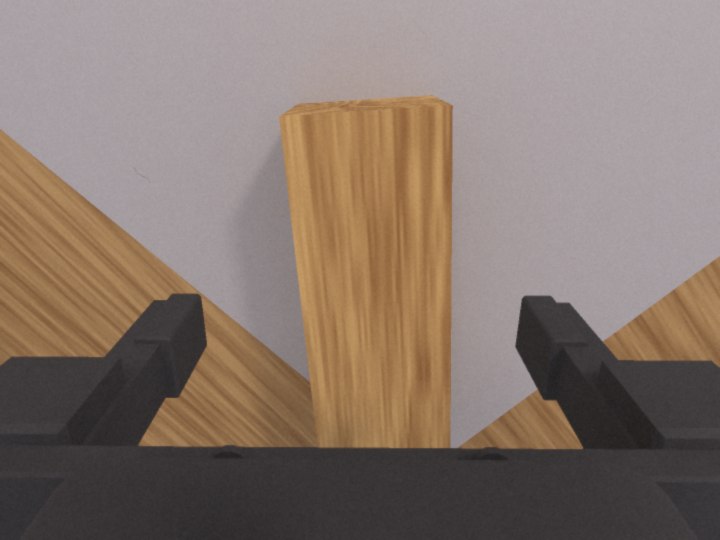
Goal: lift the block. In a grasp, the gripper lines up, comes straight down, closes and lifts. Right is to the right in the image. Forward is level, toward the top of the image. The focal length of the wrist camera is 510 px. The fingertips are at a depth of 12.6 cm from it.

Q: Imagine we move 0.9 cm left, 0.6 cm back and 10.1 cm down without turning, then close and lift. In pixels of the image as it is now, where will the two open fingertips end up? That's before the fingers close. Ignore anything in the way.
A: (251, 223) and (428, 224)

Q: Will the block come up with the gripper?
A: No

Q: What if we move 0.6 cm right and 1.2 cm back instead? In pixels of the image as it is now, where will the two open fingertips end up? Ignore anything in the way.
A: (235, 361) and (537, 363)

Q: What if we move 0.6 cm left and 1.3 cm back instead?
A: (188, 365) and (488, 367)
